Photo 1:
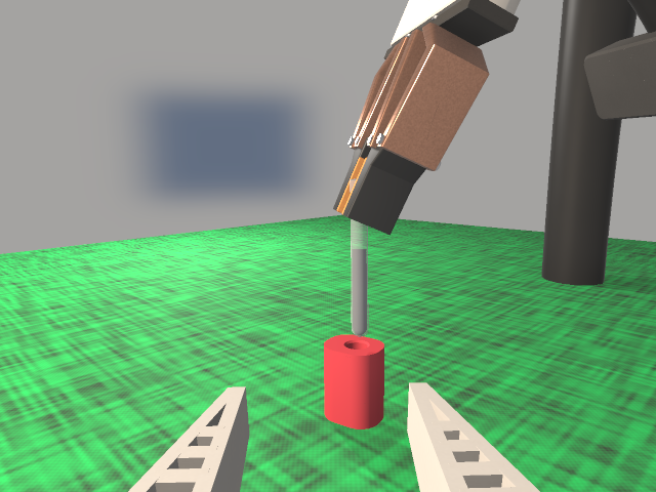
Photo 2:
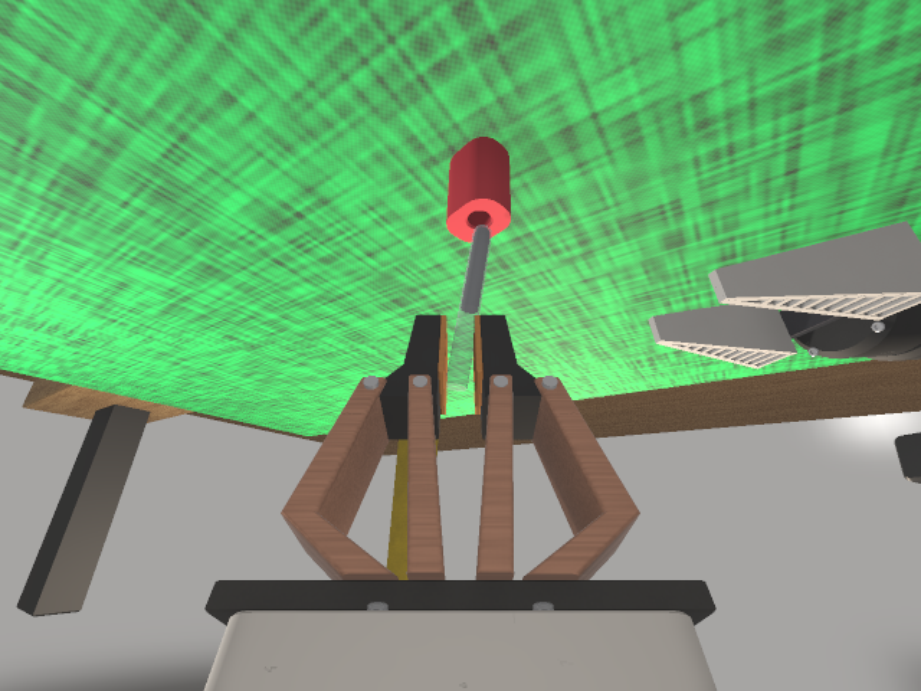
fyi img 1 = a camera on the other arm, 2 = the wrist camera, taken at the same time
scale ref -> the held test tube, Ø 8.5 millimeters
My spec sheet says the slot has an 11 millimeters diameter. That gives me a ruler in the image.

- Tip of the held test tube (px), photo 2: [483, 227]
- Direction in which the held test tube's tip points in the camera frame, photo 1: [0.01, 1.00, 0.04]
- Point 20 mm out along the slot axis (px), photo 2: [478, 255]
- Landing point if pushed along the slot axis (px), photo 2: [483, 218]
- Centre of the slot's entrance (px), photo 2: [479, 220]
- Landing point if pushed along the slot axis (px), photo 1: [359, 345]
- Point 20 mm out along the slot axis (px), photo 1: [356, 306]
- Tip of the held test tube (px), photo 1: [359, 336]
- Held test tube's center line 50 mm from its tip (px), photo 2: [467, 321]
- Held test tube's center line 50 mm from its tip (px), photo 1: [359, 237]
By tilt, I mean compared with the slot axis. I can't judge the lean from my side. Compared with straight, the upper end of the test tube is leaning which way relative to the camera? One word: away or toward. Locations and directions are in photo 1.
away
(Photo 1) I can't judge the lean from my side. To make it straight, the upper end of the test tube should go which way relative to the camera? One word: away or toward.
toward
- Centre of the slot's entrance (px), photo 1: [356, 344]
